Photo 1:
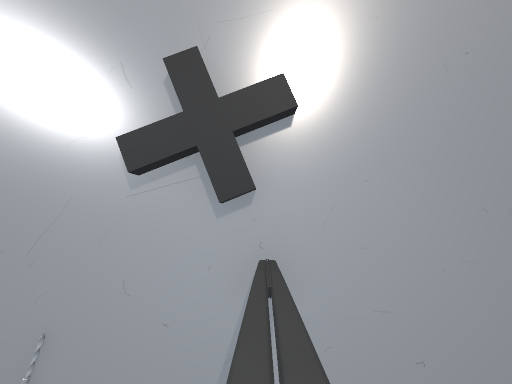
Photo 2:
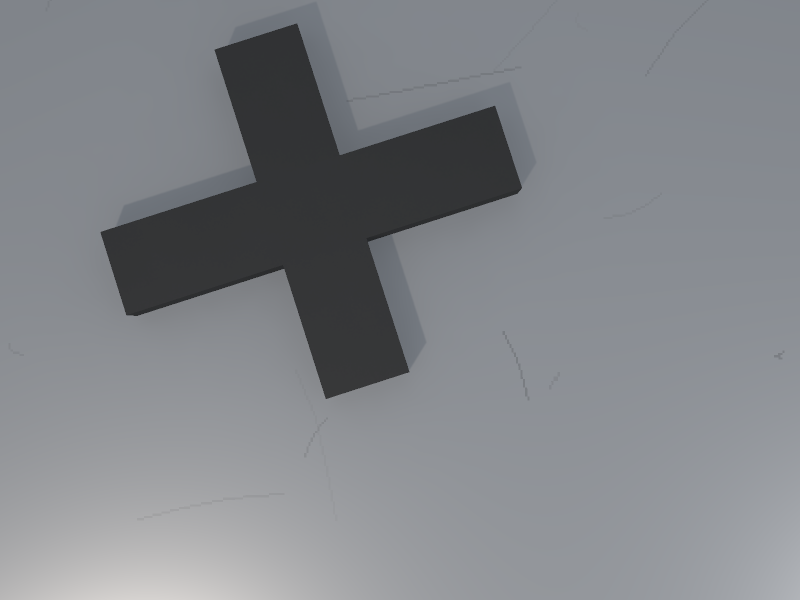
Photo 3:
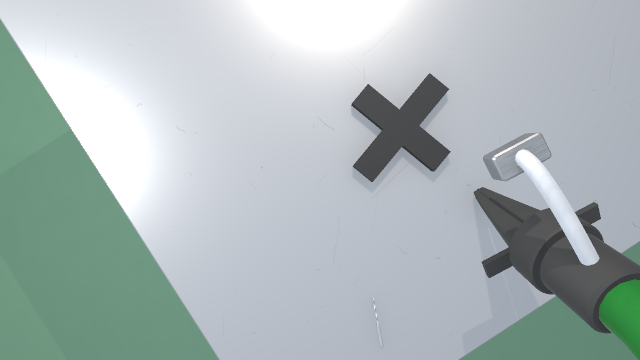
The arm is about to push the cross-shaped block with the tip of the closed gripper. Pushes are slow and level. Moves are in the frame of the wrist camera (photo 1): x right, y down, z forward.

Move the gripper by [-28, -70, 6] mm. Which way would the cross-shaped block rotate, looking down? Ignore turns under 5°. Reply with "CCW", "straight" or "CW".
straight

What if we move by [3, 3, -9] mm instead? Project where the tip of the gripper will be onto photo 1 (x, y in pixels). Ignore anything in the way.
[271, 273]
